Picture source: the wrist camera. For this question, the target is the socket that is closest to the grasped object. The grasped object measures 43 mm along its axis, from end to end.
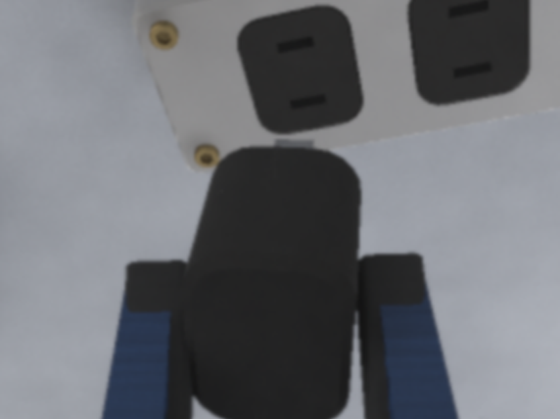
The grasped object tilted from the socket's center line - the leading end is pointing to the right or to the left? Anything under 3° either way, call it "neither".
Right
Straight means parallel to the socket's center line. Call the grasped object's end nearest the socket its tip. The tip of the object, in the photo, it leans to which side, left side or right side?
right
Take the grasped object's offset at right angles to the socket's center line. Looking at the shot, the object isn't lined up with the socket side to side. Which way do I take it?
Right
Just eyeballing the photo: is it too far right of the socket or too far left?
It's too far left.
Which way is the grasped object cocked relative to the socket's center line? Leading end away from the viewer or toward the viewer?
Away
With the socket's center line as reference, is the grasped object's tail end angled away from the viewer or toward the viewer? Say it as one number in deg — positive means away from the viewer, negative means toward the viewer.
-8
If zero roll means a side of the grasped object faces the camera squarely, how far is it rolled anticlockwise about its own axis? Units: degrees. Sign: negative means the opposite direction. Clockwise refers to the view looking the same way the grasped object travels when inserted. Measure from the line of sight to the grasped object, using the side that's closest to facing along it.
7
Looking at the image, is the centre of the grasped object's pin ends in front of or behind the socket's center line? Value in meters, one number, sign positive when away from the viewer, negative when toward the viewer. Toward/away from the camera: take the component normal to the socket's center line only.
-0.0002
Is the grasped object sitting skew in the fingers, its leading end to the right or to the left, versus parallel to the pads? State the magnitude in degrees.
Right, 7°
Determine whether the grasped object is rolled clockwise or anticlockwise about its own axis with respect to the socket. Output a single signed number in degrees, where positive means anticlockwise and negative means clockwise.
-12
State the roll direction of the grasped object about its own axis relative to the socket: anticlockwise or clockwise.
Clockwise
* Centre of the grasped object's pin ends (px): [294, 176]
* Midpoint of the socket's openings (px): [301, 74]
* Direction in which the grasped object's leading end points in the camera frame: [0.12, -0.67, 0.73]
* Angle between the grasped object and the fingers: 22°
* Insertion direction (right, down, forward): [0.02, -0.76, 0.65]
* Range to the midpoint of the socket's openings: 17.3 cm
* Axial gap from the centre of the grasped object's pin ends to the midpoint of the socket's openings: 0.0299 m
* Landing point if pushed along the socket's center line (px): [292, 73]
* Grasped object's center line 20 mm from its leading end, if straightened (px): [295, 261]
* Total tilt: 9°
